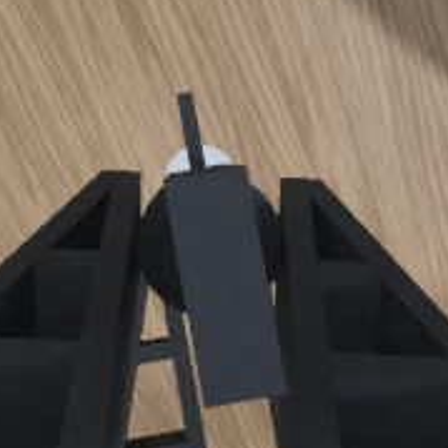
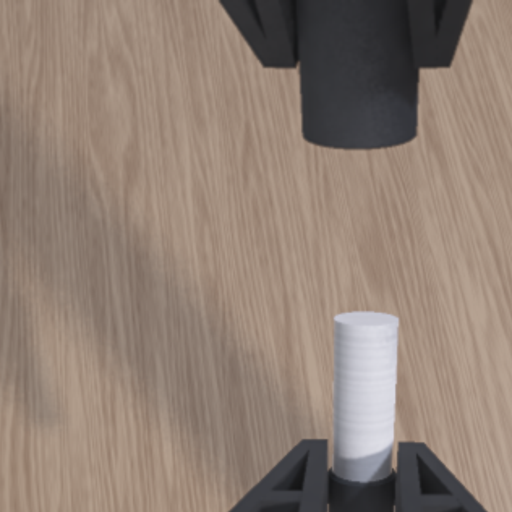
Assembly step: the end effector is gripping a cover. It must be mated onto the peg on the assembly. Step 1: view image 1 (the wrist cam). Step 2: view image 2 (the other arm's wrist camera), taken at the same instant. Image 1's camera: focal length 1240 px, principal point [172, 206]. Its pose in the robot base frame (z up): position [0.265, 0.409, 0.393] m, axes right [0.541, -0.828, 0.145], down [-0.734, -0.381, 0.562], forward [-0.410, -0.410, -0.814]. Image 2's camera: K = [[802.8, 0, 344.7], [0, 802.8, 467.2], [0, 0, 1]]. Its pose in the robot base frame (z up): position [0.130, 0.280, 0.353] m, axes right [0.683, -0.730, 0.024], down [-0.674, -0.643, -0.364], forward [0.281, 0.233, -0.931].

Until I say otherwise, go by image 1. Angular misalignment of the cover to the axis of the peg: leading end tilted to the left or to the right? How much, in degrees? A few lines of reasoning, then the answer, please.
Leading end at [205, 233]
50 mm back along its center line: [217, 265]
If it were straight, that would be at [208, 148]
The difference has a component of 8.8 px to the right
At about 10.79 px/mm, that's 8.8 / 10.79 = 0.8 mm
Its rear end leans asin(0.8 / 50) = 1° that way, so its leading end points to the left
Final answer: Left, 1°
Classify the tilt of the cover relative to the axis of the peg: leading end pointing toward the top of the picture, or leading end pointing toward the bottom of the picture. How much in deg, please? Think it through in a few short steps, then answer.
Leading end at [205, 233]
50 mm back along its center line: [217, 265]
If it were straight, that would be at [208, 148]
The difference has a component of 115.0 px toward the bottom of the picture
At about 10.61 px/mm, that's 115.0 / 10.61 = 10.8 mm
Its rear end leans asin(10.8 / 50) = 12° that way, so its leading end points toward the top of the picture
Final answer: Up, 12°
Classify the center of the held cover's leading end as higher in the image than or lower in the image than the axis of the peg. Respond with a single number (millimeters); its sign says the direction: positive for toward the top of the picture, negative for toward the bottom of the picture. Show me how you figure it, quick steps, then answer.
Leading end at [205, 233], peg at [200, 180]
Gap along the axis ≈ 29.9 mm
Pushed straight on, it lands at [204, 263]
Its miss has a component of 83.4 px toward the bottom of the picture
Scale that way ≈ 6.27 px/mm
Offset = 83.4 / 6.27 = 13.3 mm
Final answer: -13.3
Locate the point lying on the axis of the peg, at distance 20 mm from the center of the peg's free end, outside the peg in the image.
[200, 151]
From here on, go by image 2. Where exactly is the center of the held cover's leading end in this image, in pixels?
[359, 135]
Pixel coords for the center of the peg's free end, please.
[366, 318]
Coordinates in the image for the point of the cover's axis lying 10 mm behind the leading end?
[359, 60]
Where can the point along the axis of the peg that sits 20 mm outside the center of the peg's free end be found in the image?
[369, 199]
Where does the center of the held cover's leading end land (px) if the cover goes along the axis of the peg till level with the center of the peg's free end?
[355, 336]
